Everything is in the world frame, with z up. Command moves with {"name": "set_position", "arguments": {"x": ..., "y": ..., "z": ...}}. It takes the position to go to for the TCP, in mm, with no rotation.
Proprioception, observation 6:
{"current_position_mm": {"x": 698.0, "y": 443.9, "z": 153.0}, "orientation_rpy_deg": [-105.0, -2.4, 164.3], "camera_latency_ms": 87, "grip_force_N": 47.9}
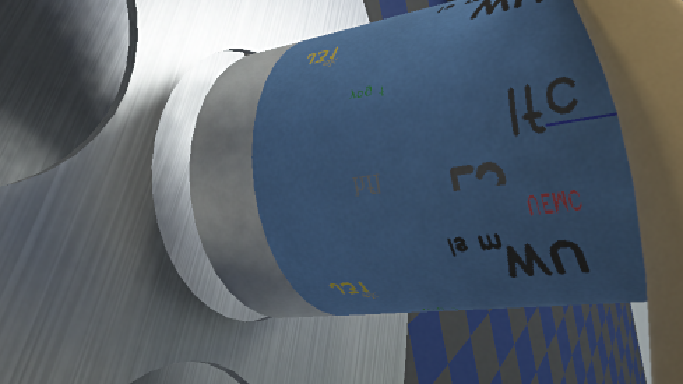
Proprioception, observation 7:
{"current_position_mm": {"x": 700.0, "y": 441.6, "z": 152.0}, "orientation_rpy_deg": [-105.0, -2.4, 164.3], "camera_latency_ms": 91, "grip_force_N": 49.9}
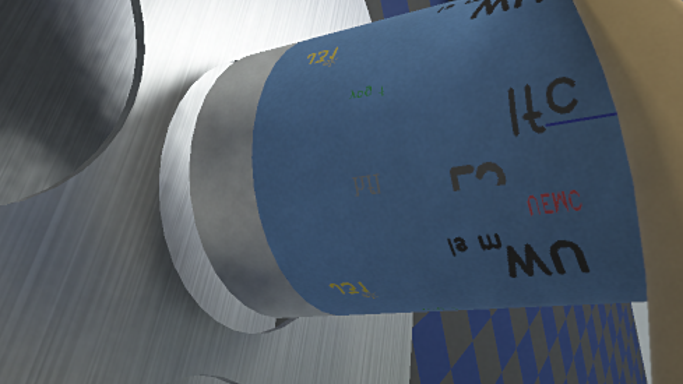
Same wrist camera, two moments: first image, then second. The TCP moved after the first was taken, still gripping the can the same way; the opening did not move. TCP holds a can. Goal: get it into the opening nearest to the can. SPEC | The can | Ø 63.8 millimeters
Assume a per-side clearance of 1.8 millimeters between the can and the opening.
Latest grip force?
49.9 N
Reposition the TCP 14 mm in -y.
{"name": "set_position", "arguments": {"x": 700.0, "y": 427.6, "z": 152.0}}
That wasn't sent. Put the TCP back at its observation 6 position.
{"name": "set_position", "arguments": {"x": 698.0, "y": 443.9, "z": 153.0}}
